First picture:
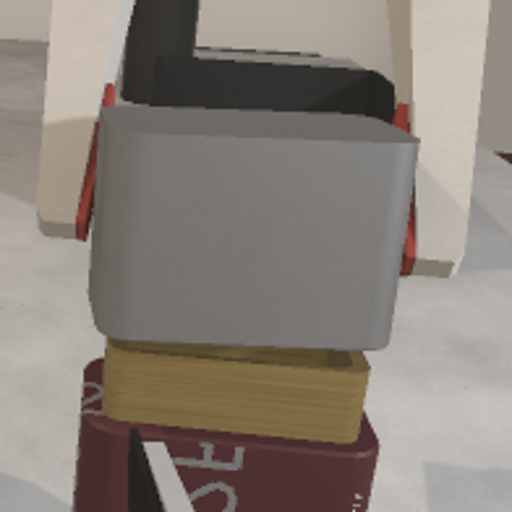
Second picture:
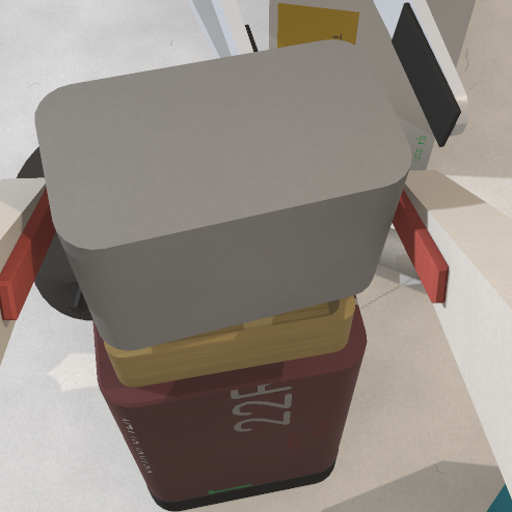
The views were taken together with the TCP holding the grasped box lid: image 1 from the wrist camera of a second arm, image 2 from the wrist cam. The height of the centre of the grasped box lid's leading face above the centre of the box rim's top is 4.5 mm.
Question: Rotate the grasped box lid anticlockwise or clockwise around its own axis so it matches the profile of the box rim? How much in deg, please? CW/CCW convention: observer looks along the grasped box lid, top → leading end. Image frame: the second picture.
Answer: Clockwise, 5 degrees
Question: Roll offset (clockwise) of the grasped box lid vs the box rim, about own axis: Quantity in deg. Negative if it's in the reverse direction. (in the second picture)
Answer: -5
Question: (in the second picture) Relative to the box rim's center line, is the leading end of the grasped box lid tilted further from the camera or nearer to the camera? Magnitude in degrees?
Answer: Further, 3 degrees
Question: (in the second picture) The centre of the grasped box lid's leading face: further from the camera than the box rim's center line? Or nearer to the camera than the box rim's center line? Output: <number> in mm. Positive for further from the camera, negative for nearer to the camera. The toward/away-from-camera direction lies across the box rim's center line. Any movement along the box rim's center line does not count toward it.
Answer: 3
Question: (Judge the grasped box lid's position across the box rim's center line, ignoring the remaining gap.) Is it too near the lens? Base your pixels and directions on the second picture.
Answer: No
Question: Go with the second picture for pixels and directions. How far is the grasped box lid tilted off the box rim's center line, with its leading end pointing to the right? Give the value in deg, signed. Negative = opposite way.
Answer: -1
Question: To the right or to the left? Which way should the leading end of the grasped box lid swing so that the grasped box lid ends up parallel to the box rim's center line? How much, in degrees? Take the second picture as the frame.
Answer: Right, 1 degree
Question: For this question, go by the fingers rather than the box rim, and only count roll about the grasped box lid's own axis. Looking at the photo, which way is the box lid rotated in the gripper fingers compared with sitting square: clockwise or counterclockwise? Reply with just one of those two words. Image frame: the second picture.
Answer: counterclockwise
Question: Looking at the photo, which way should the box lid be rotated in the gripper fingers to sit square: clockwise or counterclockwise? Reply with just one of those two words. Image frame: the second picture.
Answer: clockwise
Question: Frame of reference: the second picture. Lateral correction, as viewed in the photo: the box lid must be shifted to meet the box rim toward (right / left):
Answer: Left
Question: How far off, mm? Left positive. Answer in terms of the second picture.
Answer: -1 mm
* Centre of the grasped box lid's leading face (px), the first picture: (230, 316)
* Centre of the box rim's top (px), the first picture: (232, 334)
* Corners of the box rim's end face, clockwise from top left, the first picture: (109, 298), (345, 319), (374, 374), (108, 349)
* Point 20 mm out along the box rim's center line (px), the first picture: (246, 227)
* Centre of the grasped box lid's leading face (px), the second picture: (228, 254)
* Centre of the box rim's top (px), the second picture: (225, 282)
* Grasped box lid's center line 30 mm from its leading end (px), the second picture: (225, 151)
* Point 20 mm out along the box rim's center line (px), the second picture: (220, 219)
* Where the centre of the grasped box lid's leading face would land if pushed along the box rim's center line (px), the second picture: (229, 267)
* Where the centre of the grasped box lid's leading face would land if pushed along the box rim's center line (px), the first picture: (227, 340)
